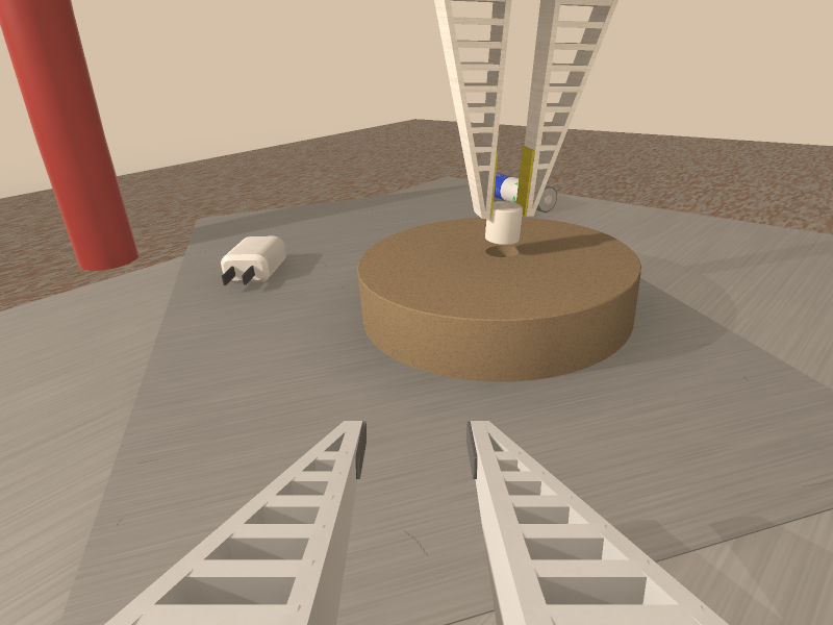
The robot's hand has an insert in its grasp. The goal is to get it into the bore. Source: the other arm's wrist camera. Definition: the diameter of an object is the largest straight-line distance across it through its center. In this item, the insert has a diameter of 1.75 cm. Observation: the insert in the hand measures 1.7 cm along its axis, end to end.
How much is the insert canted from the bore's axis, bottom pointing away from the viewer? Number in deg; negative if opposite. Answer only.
1
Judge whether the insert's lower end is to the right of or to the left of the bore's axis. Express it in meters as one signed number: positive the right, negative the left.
-0.0003
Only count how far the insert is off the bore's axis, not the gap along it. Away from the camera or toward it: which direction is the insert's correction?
Away from the camera.
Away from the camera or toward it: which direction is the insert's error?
Toward the camera.
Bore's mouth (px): [502, 251]
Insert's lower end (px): [502, 238]
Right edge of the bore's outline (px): [519, 251]
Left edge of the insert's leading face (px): [485, 237]
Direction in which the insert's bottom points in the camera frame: [-0.03, 0.88, 0.47]
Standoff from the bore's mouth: 0.0084 m
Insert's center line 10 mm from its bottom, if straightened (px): [502, 219]
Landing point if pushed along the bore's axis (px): [501, 253]
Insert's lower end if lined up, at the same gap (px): [502, 236]
